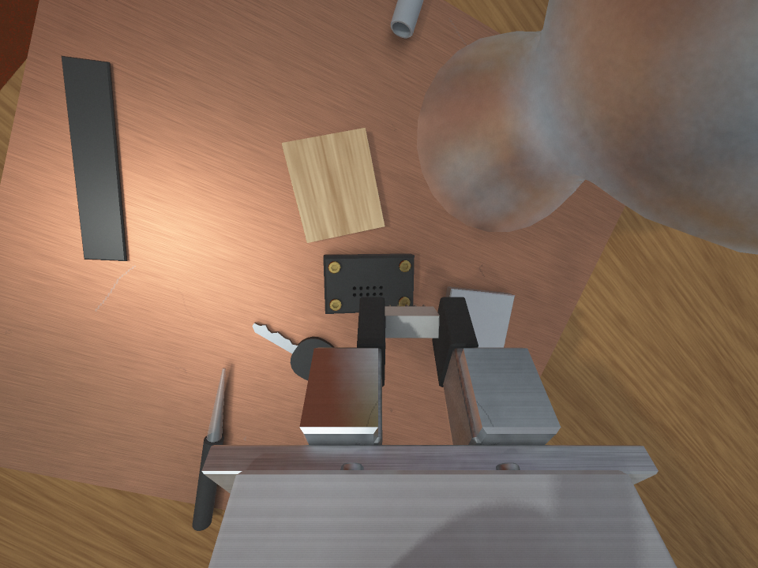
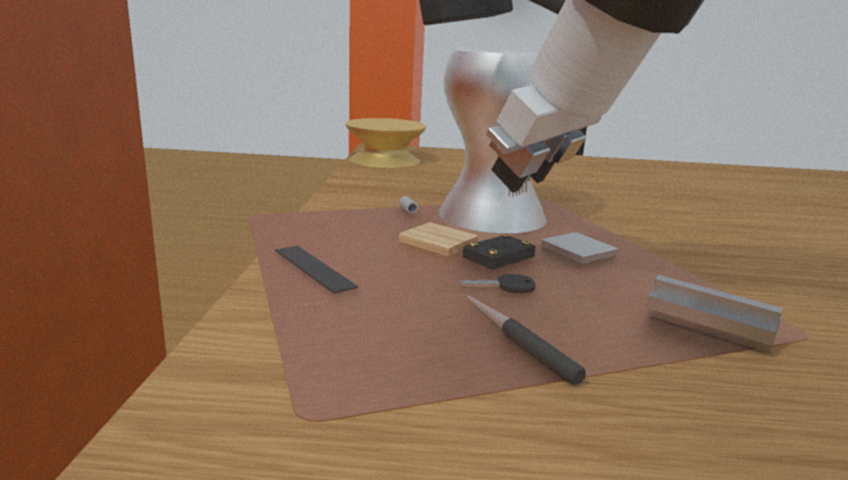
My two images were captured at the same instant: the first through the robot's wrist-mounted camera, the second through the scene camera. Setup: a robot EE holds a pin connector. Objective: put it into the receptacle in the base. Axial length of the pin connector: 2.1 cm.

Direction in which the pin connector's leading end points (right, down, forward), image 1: [0.00, -0.18, 0.98]

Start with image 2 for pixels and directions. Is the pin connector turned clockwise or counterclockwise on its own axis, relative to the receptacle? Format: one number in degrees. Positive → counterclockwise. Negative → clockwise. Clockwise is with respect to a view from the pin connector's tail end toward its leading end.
0
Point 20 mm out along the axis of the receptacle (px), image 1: x=372, y=300
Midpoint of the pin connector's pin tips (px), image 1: x=406, y=310

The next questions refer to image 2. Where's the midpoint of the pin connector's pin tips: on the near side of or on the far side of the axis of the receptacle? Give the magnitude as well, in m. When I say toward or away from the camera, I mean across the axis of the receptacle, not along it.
Far side, 0.009 m

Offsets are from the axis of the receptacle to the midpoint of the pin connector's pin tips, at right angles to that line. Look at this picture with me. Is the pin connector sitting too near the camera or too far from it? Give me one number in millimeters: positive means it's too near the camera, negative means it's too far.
-9 mm

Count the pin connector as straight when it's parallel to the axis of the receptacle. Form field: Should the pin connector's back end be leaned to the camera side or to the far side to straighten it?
The back end should be leaned 5° to the far side.

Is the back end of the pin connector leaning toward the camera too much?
Yes
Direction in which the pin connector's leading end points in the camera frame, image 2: [0.06, 0.91, 0.40]

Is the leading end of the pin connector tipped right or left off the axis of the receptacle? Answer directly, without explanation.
Right

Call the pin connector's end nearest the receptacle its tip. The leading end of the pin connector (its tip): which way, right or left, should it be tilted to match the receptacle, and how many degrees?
Left, 5°
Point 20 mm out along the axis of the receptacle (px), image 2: x=504, y=220
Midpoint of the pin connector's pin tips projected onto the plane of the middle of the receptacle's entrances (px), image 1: x=390, y=290
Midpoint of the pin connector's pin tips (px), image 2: x=517, y=194
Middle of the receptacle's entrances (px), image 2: x=502, y=246
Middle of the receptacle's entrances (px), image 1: x=367, y=291
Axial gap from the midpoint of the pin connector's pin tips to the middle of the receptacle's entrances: 0.038 m
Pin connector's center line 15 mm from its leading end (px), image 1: x=410, y=321
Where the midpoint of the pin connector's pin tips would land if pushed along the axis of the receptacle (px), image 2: x=512, y=243

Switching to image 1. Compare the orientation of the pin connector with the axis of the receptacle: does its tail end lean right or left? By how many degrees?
Left, 8 degrees

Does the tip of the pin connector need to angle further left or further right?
Further left

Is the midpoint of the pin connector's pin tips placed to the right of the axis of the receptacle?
Yes
